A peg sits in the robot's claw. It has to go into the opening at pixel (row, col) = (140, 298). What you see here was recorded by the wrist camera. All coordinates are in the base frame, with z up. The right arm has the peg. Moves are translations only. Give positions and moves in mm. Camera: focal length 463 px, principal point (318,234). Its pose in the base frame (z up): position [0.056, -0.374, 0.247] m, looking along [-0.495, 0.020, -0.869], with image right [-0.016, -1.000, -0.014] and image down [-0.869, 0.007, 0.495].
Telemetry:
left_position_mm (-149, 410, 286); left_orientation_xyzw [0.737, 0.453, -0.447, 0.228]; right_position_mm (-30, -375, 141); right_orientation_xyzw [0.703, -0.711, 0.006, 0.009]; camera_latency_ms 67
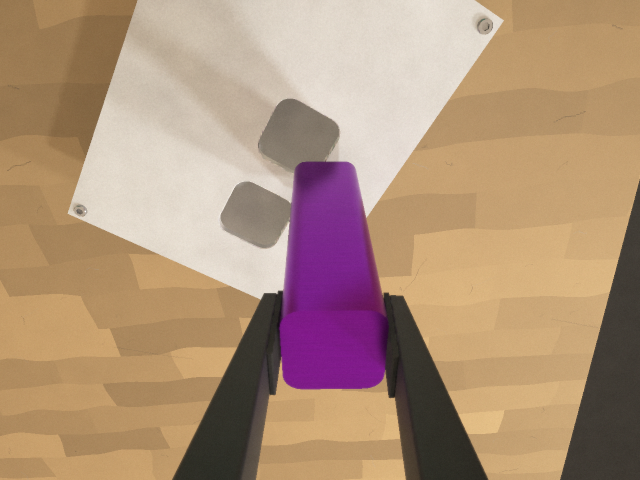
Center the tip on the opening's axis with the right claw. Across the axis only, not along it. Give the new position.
(-11, -363, 141)
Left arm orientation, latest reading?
[0.737, 0.453, -0.447, 0.228]
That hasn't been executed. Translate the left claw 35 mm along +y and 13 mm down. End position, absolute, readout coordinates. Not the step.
(-149, 445, 273)
